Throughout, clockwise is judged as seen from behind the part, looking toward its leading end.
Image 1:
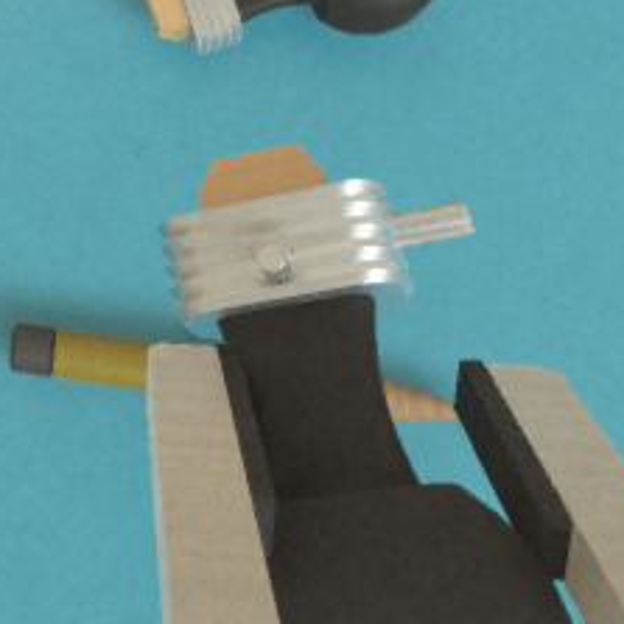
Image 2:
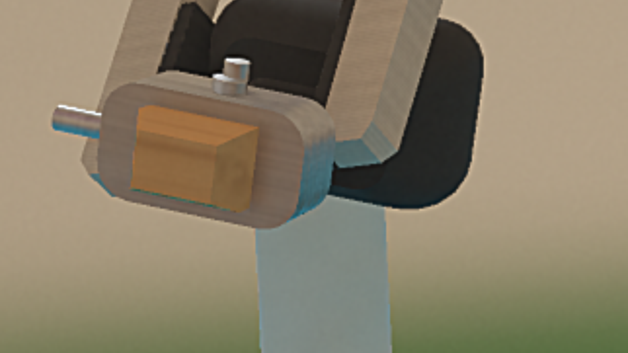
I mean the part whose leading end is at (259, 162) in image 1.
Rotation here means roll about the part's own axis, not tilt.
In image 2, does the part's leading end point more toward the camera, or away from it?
Toward
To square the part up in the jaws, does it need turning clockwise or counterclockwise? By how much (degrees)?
20 degrees clockwise
